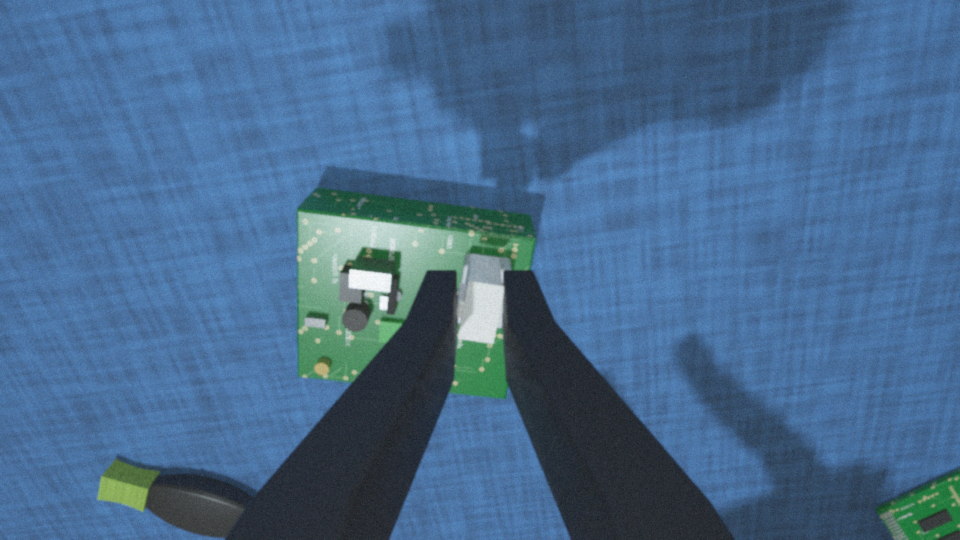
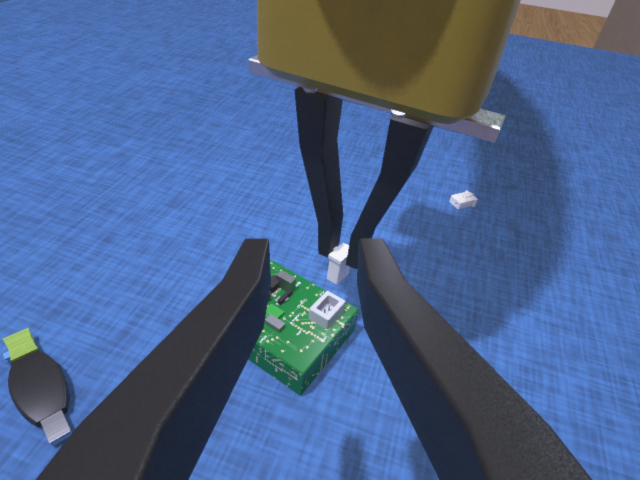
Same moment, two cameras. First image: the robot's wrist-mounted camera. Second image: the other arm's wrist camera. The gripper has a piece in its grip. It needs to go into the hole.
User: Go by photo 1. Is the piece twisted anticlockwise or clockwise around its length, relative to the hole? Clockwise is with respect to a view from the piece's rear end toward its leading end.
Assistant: Clockwise

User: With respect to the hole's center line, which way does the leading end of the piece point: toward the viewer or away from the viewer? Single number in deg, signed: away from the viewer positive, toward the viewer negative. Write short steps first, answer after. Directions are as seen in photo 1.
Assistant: If it were straight, the piece would be seen about 26° from end-on
It's seen about 24° from end-on
Its rear end leans 26 - 24 = 2° toward the viewer, so its leading end points away from the viewer
Answer: +2

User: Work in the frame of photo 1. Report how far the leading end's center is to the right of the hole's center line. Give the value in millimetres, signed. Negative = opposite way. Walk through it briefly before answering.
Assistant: Leading end at (480, 278), hole at (483, 298)
Gap along the axis ≈ 11.1 mm
Pushed straight in, it lands at (480, 258)
Its miss has a component of 2.8 px to the left
Scale that way ≈ 4.05 px/mm
Offset = 2.8 / 4.05 = 0.7 mm
Answer: -0.7

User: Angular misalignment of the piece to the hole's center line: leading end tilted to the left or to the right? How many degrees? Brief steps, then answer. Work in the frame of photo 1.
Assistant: Leading end at (480, 278)
10 mm back along its center line: (480, 298)
If it were straight, that would be at (480, 299)
The difference has a component of 0.2 px to the right
At about 4.79 px/mm, that's 0.2 / 4.79 = 0.0 mm
Its rear end leans asin(0.0 / 10) = 0° that way
Answer: 0°

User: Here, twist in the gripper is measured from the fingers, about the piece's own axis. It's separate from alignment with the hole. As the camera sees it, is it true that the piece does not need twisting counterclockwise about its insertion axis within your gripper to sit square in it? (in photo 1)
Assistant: No

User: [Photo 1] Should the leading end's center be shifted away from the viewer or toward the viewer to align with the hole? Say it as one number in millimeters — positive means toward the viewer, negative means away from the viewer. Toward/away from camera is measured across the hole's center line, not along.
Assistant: -10.9

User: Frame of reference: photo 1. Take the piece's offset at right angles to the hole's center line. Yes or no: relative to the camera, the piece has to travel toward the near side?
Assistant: No
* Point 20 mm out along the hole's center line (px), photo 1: (484, 340)
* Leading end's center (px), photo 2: (337, 276)
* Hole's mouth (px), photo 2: (327, 304)
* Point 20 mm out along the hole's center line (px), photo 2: (331, 277)
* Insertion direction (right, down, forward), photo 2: [-0.08, 0.76, 0.65]
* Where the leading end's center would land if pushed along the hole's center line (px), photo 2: (335, 290)
